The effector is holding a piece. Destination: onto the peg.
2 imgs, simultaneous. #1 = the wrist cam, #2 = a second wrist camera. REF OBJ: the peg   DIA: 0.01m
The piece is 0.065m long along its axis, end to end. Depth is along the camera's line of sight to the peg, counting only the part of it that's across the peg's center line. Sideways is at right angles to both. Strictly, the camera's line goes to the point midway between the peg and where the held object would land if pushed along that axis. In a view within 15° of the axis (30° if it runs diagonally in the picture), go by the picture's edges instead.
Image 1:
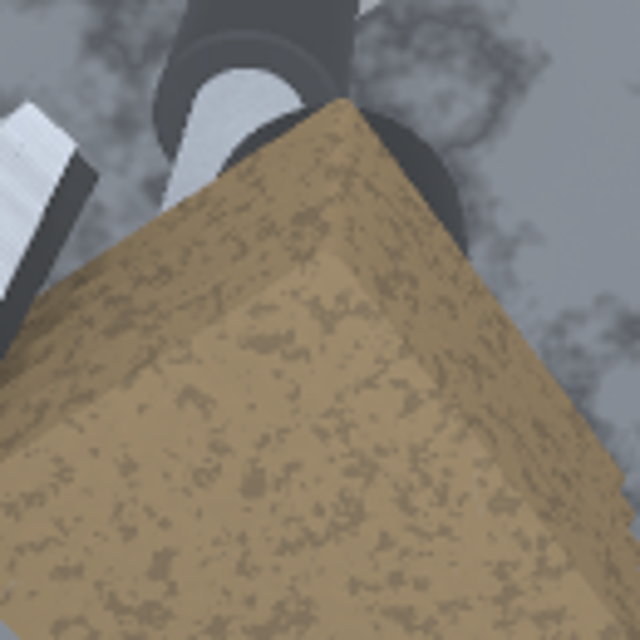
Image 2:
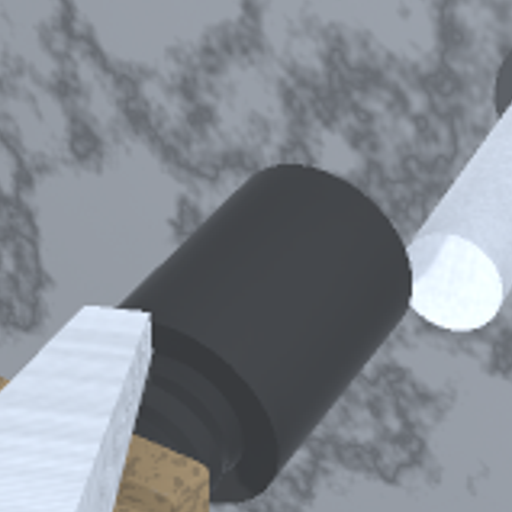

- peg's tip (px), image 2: (450, 282)
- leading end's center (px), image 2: (323, 253)
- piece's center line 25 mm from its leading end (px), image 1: (327, 332)
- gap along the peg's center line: 2.4 mm

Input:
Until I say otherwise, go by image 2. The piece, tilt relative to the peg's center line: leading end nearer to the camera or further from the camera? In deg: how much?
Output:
6.8° nearer
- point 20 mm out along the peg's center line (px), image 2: (370, 404)

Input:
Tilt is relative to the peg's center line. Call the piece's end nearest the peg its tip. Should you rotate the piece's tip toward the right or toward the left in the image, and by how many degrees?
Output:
Toward the left, 2.7°
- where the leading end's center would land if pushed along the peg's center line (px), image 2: (333, 241)
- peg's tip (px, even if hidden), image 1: (209, 294)
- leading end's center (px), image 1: (337, 228)
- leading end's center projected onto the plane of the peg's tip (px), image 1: (338, 215)
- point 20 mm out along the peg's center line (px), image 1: (180, 417)
